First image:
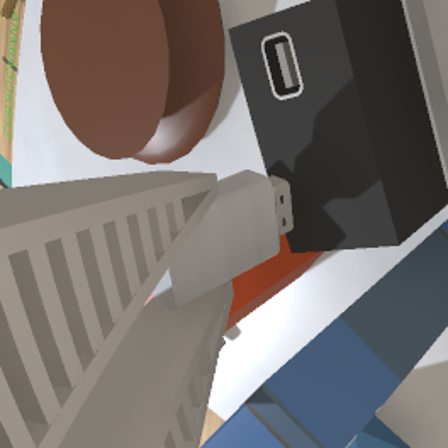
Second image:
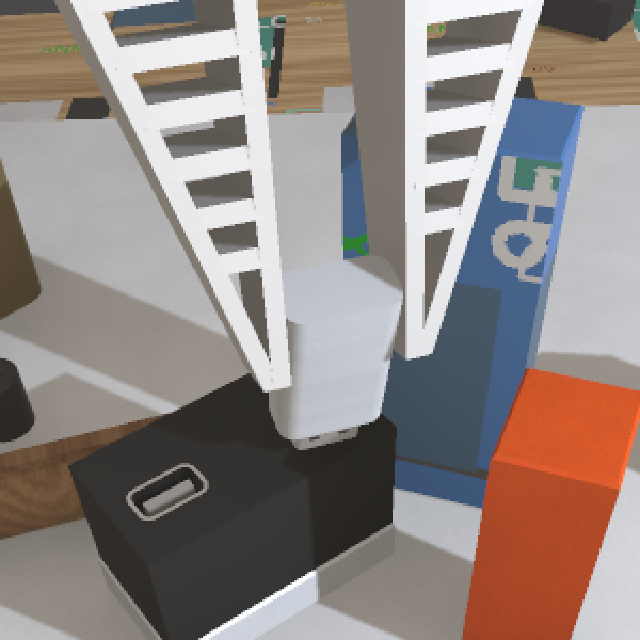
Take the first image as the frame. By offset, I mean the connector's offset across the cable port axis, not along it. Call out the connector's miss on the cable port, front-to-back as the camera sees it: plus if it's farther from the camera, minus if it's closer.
+12 mm

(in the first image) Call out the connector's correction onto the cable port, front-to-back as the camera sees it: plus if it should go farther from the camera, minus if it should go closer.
-12 mm

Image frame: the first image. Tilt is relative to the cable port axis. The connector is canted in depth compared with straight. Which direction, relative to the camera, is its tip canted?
Toward the camera

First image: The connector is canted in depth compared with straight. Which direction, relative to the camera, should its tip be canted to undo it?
Away from the camera

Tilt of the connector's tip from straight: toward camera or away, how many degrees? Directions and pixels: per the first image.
Toward, 10°

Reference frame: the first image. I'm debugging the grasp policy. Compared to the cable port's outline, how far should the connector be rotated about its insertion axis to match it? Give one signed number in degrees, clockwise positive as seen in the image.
-18°

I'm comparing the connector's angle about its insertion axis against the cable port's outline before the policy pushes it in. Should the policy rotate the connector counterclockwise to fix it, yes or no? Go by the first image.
Yes.

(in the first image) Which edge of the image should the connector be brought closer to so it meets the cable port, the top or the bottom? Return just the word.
top
